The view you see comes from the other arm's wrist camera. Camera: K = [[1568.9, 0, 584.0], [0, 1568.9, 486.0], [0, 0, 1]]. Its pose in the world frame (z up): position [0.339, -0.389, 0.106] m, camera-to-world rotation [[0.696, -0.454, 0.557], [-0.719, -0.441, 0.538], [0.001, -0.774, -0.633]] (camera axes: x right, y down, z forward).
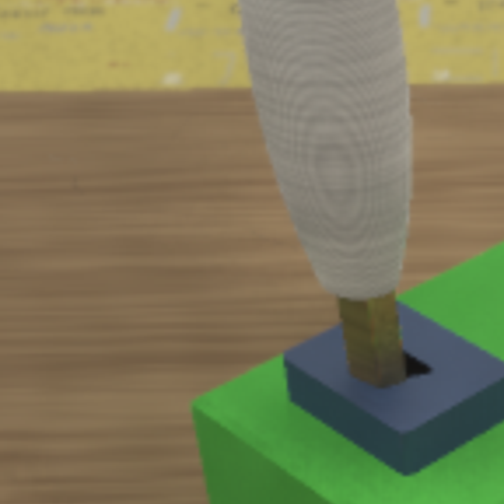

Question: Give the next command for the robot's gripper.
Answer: Swing the gripped component's rear end 2 degrees to the right and 4 degrees toward the viewer, pivoting on its tip. Roll it 4 degrees clockwise, as seen from its rear end. Move the gripped component 3 mm to the right and 3 mm away from the viewer. Then guide it straight in.
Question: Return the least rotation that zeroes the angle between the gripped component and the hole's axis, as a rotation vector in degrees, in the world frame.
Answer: [4, 0, 0]
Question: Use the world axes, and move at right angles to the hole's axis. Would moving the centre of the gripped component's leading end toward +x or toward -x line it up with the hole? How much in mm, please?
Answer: 4 mm +x
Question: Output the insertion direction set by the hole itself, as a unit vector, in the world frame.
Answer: [0.00, 0.00, -1.00]
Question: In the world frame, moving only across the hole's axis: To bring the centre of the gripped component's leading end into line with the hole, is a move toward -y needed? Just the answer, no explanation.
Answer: no
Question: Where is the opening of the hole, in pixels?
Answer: (397, 361)
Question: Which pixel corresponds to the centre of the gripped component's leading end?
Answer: (374, 376)
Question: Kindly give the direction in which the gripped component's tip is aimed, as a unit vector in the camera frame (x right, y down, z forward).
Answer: [0.05, 0.81, 0.59]
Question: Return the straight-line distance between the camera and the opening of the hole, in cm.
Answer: 18.7 cm
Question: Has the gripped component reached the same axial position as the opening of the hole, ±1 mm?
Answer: yes
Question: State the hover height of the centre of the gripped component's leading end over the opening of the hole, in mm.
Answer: 0
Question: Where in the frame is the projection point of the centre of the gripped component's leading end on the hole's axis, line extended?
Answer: (396, 358)
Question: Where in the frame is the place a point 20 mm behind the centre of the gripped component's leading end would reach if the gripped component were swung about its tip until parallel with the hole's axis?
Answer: (359, 225)
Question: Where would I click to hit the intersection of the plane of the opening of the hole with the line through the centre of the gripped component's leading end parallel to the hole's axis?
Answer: (374, 379)
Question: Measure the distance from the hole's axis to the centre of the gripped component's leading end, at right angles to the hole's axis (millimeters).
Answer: 4
